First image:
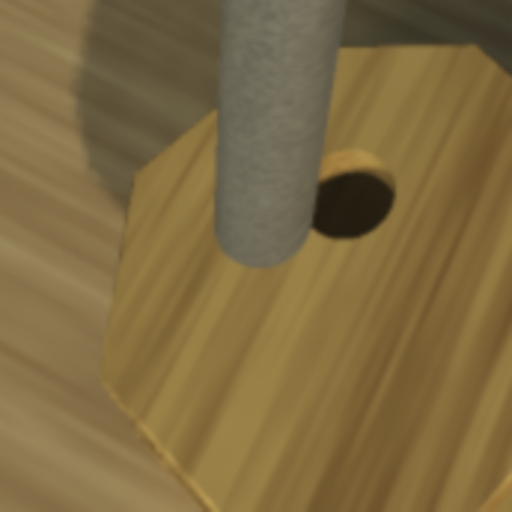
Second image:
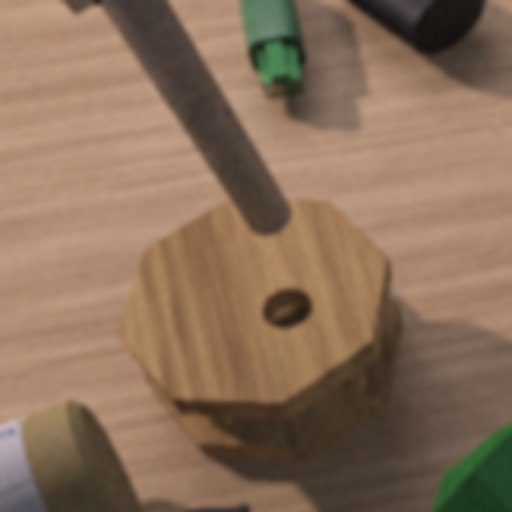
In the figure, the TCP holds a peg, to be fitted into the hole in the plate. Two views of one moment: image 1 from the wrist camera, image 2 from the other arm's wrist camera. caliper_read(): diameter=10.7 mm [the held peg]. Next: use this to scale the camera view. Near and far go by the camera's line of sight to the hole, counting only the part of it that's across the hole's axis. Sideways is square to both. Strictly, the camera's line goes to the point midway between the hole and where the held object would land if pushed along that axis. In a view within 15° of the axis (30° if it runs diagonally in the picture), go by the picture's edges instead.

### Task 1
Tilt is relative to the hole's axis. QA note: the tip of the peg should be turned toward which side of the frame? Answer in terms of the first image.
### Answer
Right
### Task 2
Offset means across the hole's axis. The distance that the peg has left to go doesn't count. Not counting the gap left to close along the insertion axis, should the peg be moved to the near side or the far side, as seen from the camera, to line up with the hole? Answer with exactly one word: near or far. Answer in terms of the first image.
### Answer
far
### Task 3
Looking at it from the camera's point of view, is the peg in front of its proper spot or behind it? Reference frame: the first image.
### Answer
front
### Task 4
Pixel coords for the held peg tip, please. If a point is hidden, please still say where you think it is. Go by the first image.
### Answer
x=263, y=221
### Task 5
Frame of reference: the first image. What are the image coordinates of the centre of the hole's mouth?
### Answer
x=347, y=194
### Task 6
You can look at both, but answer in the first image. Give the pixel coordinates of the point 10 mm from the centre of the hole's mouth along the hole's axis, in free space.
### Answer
x=340, y=159
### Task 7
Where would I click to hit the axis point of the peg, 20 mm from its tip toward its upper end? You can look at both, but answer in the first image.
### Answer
x=270, y=143
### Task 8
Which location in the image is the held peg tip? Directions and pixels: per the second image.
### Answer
x=269, y=216
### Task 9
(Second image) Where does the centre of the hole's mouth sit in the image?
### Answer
x=287, y=308
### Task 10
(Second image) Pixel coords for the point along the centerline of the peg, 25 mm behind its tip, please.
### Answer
x=225, y=145
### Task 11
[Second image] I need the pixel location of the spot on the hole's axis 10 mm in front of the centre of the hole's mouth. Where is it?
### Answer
x=277, y=281
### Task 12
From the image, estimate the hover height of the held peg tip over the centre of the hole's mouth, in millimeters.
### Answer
17.4
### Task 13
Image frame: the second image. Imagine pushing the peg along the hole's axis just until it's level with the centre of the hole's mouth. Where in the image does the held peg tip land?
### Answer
x=287, y=265
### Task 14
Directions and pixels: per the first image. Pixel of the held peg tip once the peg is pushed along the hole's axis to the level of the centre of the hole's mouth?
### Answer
x=281, y=279
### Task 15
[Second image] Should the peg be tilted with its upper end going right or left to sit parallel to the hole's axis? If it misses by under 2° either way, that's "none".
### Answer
Right
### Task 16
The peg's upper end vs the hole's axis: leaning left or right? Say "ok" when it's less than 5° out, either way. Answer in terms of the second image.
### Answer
Left
